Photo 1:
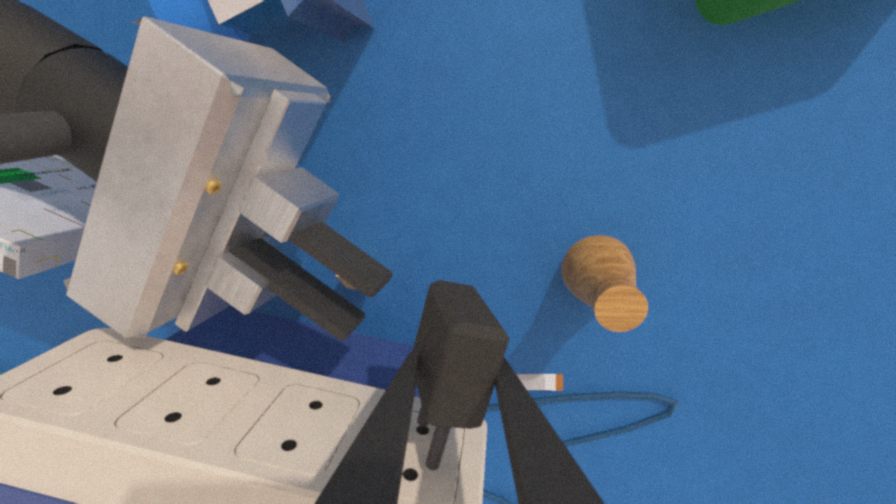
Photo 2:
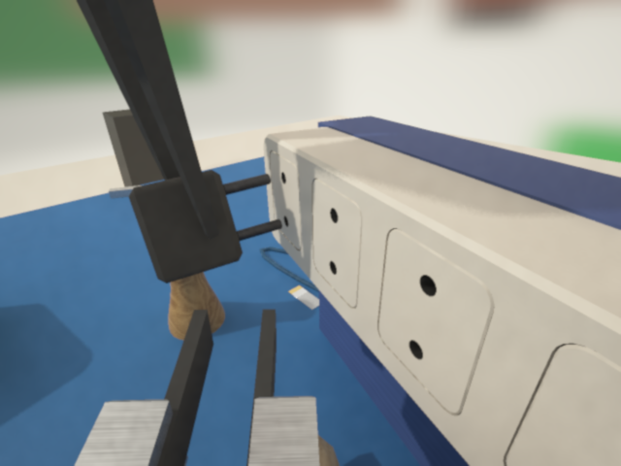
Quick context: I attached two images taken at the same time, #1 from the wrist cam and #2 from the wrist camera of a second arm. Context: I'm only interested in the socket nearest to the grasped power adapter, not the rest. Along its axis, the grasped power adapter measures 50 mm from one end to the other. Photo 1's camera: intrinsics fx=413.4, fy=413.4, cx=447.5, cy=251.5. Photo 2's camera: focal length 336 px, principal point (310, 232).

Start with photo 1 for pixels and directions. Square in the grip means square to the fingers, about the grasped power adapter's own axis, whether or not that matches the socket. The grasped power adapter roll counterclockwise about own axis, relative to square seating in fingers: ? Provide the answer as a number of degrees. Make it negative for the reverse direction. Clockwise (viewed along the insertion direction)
13

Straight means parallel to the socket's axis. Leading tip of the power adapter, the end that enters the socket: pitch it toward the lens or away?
Away

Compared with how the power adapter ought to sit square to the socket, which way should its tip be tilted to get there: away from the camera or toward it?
Away from the camera

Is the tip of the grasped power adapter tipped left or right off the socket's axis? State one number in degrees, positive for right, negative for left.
-5

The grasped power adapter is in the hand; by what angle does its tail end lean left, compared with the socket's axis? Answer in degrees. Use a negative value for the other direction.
-5

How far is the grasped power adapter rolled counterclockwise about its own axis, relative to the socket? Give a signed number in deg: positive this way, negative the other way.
19

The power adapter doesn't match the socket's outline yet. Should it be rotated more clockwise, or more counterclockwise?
It should be rotated more clockwise.
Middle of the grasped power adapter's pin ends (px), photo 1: (426, 443)
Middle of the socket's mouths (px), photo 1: (416, 450)
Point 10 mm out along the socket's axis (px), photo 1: (421, 426)
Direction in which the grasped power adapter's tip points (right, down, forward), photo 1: [-0.25, 0.94, 0.24]
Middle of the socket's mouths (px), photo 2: (284, 200)
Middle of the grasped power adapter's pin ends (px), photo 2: (275, 201)
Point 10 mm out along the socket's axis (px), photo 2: (261, 205)
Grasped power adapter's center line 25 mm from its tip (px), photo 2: (214, 217)
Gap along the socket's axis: 3.2 mm
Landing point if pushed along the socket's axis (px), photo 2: (282, 199)
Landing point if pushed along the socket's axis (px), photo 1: (425, 450)
